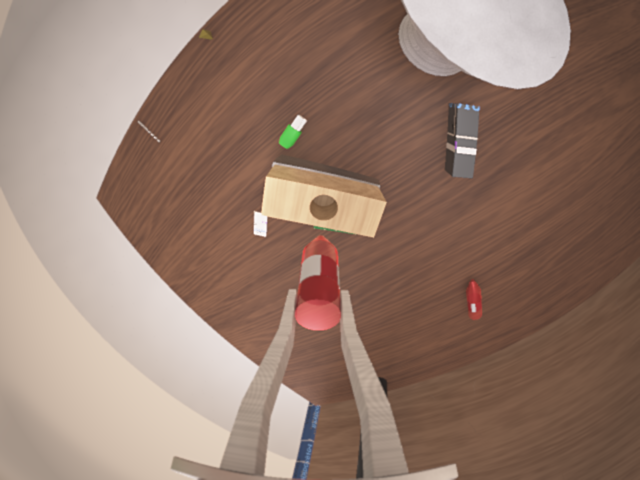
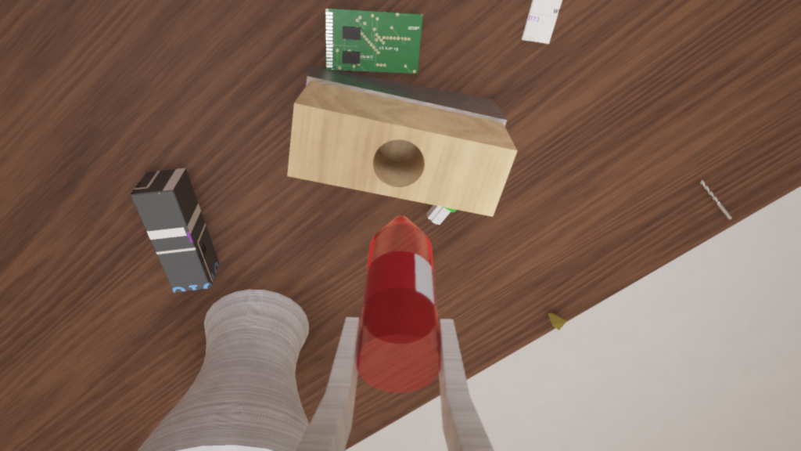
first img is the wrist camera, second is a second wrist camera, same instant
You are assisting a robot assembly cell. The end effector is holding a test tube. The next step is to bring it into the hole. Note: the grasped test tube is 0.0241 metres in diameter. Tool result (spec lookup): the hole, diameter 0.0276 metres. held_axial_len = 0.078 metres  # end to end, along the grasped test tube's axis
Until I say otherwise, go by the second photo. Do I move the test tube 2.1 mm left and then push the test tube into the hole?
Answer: Yes. It's already straight, so go ahead.
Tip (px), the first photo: (320, 238)
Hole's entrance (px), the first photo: (323, 207)
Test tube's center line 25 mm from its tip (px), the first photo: (320, 257)
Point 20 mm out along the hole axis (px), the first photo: (323, 217)
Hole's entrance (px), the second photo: (398, 164)
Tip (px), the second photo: (401, 221)
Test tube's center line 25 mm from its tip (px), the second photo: (400, 255)
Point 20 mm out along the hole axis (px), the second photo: (398, 180)
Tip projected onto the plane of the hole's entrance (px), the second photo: (402, 165)
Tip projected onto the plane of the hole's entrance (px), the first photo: (321, 207)
